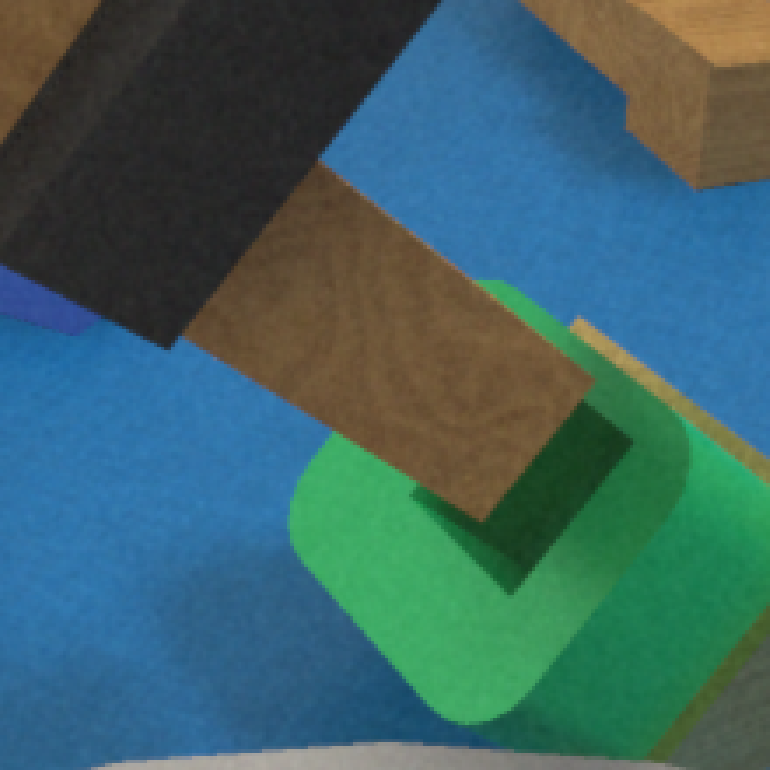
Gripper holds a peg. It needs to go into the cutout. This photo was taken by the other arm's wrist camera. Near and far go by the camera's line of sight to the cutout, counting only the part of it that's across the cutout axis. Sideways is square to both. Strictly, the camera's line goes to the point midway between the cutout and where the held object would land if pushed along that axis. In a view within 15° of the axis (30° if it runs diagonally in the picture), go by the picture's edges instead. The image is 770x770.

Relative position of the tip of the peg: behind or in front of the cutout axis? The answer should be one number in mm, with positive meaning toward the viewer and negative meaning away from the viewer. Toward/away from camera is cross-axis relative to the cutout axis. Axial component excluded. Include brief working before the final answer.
Tip at (493, 408), cutout at (517, 469)
Gap along the axis ≈ 11.3 mm
Pushed straight in, it lands at (548, 447)
Its miss has a component of 13.5 px toward the viewer
Scale that way ≈ 6.51 px/mm
Offset = 13.5 / 6.51 = 2.1 mm
Answer: 2.1
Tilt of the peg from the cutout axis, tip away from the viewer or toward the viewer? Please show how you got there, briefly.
Tip at (493, 408)
50 mm back along its center line: (199, 202)
If it were straight, that would be at (187, 193)
The difference has a component of 14.4 px toward the viewer
At about 6.3 px/mm, that's 14.4 / 6.3 = 2.3 mm
Its back end leans asin(2.3 / 50) = 3° that way, so its tip points away from the viewer
Answer: Away
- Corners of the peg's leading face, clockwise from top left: (497, 311), (589, 387), (488, 511), (403, 429)
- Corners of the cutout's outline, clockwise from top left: (523, 350), (635, 441), (511, 597), (408, 495)
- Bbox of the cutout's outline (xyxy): [408, 350, 635, 597]
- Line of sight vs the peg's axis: 41°
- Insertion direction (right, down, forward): [0.60, 0.42, 0.68]
